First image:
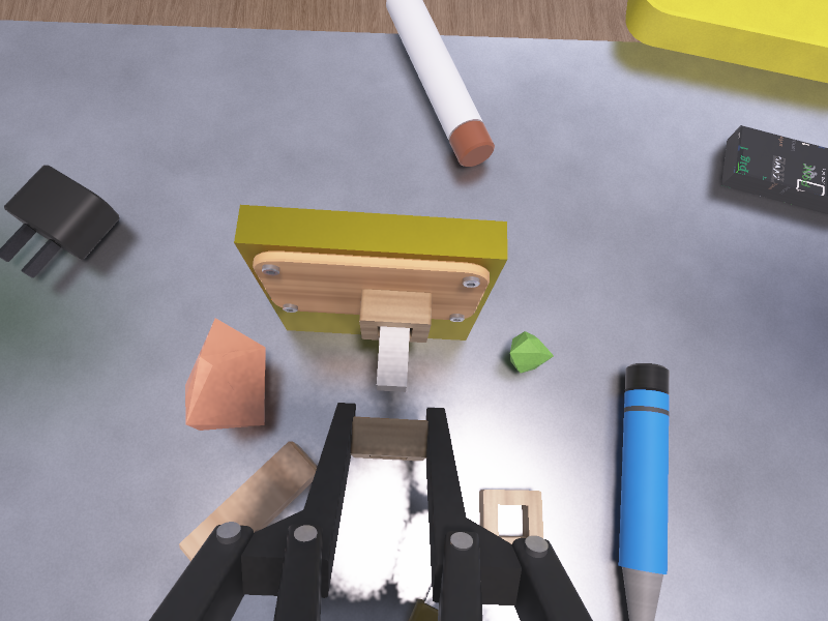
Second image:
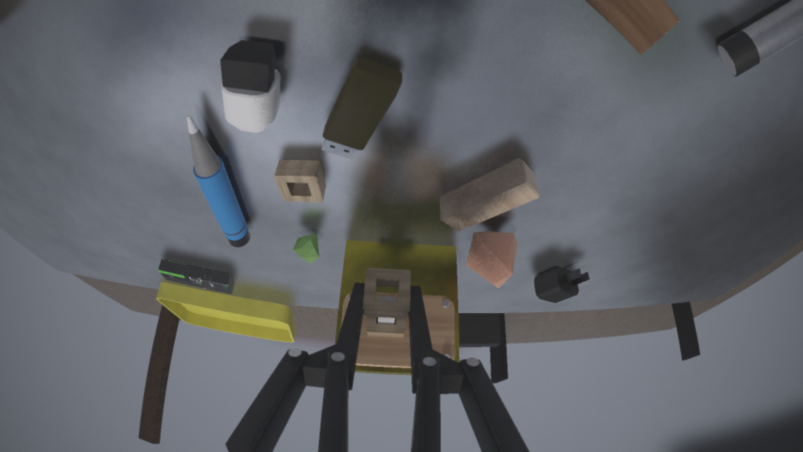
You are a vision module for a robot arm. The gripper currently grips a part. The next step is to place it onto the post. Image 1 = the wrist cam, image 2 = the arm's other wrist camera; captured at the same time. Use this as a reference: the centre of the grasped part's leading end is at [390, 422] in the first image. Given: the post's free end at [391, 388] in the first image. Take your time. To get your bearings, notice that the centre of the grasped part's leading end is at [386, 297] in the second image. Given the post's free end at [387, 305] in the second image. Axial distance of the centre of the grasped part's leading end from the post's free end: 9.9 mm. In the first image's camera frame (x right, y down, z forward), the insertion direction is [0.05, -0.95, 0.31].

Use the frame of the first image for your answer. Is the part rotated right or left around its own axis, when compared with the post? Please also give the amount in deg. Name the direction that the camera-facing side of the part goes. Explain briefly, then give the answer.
Across its leading end, its midline runs from [354, 420] to [426, 424]
Matched to the post, that would run from [354, 420] to [426, 424]
So it's rolled about 0°
So: 0°
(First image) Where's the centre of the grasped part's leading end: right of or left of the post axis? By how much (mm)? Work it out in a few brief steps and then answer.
Leading end at [390, 422], post at [391, 388]
Gap along the axis ≈ 9.9 mm
Pushed straight on, it lands at [392, 389]
Its miss has a component of 1.0 px right
Scale that way ≈ 3.36 px/mm
Offset = 1.0 / 3.36 = 0.3 mm
So: right, 0.3 mm
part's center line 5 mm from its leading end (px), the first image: [389, 440]
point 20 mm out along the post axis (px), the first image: [387, 458]
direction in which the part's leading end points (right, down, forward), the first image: [0.05, -0.95, 0.31]
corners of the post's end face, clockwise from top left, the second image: [378, 296], [396, 297], [395, 313], [377, 312]
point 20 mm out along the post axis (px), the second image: [387, 291]
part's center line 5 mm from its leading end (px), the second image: [387, 293]
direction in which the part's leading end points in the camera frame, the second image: [-0.06, 0.52, 0.85]
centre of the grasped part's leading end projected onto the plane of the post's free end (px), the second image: [386, 303]
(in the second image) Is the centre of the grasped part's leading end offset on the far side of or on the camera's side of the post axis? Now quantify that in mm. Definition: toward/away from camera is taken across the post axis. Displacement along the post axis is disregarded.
far side, 0.9 mm
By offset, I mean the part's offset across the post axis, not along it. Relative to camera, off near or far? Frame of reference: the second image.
Far
